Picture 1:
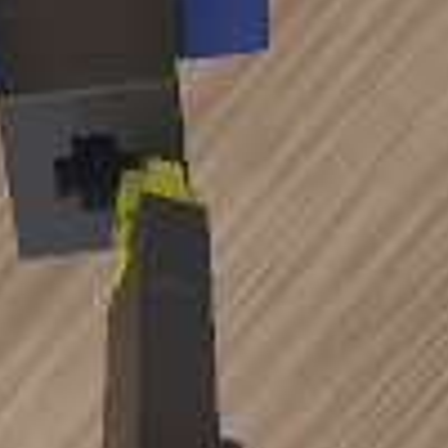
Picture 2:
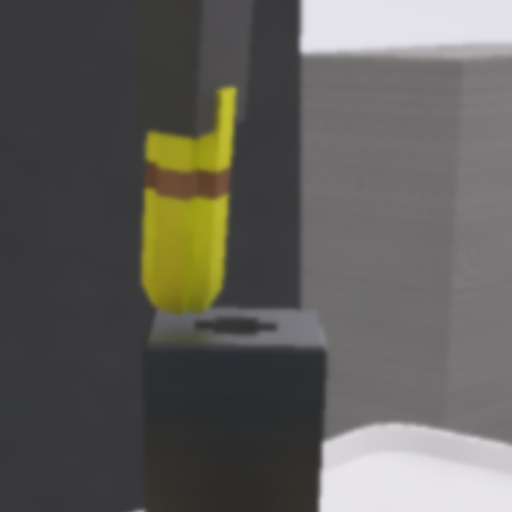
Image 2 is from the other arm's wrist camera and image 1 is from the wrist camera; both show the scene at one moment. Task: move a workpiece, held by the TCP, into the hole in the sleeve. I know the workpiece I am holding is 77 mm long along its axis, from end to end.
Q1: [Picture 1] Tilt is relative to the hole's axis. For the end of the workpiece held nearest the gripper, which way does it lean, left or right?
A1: left

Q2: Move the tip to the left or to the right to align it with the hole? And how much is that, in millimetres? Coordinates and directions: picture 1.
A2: 4.7 mm left

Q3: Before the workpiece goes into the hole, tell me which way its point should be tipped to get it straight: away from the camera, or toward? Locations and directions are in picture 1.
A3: Toward

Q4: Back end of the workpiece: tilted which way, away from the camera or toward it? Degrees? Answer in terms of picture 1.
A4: Toward the camera, 6°

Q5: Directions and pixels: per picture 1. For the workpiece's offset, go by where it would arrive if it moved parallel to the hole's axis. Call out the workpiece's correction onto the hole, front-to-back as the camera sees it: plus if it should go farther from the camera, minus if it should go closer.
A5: -1.2 mm

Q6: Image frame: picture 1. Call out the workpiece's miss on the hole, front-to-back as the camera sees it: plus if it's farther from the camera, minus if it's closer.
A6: +1.2 mm

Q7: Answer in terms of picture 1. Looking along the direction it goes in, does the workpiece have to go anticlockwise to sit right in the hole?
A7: Yes

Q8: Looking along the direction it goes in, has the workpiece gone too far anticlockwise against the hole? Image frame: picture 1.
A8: No
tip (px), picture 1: [157, 187]
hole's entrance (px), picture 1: [97, 173]
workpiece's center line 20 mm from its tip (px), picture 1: [157, 289]
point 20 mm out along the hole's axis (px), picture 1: [109, 296]
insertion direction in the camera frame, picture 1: [-0.08, -0.62, 0.78]
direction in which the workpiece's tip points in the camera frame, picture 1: [-0.01, -0.54, 0.84]
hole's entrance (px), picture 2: [236, 325]
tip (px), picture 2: [180, 306]
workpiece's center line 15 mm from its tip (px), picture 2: [190, 121]
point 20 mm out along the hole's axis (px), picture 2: [240, 69]
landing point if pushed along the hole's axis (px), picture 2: [180, 321]
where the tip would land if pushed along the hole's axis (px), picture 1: [156, 180]
